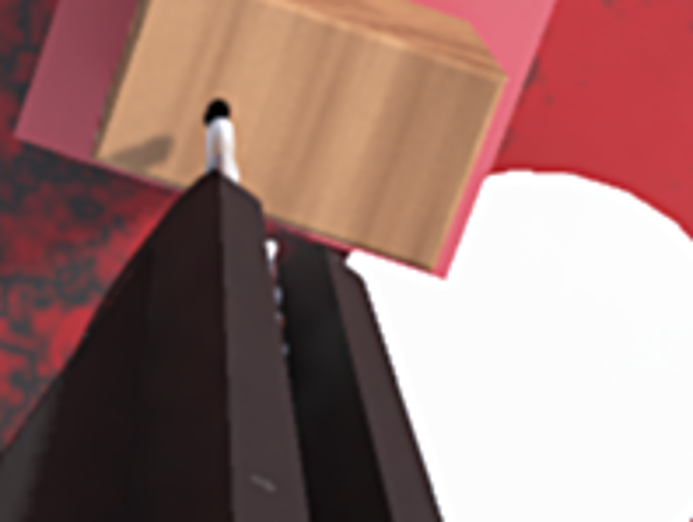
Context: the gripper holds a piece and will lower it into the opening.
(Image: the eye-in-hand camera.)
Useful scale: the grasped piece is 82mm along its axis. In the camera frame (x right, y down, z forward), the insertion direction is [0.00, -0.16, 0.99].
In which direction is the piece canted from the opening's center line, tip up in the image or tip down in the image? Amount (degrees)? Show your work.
Tip at (218, 134)
10 mm back along its center line: (218, 155)
If it were straight, that would be at (218, 155)
The difference has a component of 0.0 px up in the image
At about 8.24 px/mm, that's 0.0 / 8.24 = 0.0 mm
Its tail end leans asin(0.0 / 10) = 0° that way
Answer: 0 deg

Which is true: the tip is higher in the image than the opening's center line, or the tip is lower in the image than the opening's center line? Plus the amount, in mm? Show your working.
Tip at (218, 134), opening at (217, 114)
Gap along the axis ≈ 4.1 mm
Pushed straight in, it lands at (218, 125)
Its miss has a component of 10.7 px down in the image
Scale that way ≈ 7.76 px/mm
Offset = 10.7 / 7.76 = 1.4 mm
Answer: Lower, 1.4 mm

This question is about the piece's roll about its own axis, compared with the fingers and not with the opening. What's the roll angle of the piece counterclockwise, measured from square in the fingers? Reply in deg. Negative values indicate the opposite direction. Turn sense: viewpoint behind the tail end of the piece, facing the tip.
+8
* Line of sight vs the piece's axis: 15 deg
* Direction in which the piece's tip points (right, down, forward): [0.00, -0.16, 0.99]
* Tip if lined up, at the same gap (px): (217, 123)
